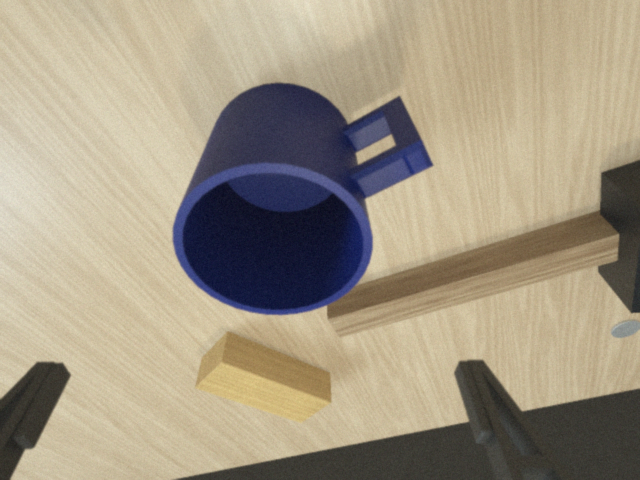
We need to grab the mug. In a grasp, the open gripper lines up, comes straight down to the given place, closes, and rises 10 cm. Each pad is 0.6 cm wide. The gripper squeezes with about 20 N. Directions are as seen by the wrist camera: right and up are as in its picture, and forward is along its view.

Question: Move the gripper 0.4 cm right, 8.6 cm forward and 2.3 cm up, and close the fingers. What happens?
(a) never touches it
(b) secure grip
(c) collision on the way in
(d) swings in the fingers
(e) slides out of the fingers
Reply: e

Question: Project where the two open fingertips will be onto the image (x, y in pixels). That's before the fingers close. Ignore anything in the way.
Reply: (191, 261) and (403, 262)

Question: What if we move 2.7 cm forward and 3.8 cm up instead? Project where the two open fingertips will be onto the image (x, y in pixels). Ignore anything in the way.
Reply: (119, 224) and (428, 226)

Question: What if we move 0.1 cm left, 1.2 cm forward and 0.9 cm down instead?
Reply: (92, 385) and (439, 383)
